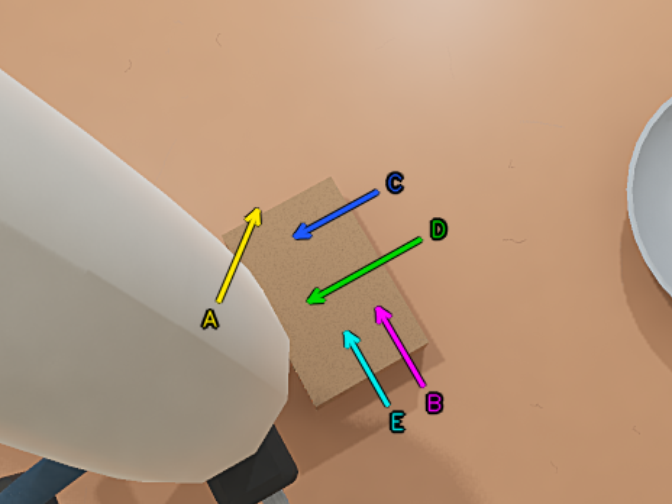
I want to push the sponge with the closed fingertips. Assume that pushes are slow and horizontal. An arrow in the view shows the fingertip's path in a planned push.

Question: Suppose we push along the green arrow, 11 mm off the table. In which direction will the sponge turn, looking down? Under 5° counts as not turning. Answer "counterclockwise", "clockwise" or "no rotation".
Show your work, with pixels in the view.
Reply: The push goes from (419, 239) to (310, 300).
In the view, it goes mostly left.
The center of mass is at (323, 293).
The push's line passes through the center of mass.
Pushing left, through the center of mass, slides it with almost no turn.
Answer: no rotation
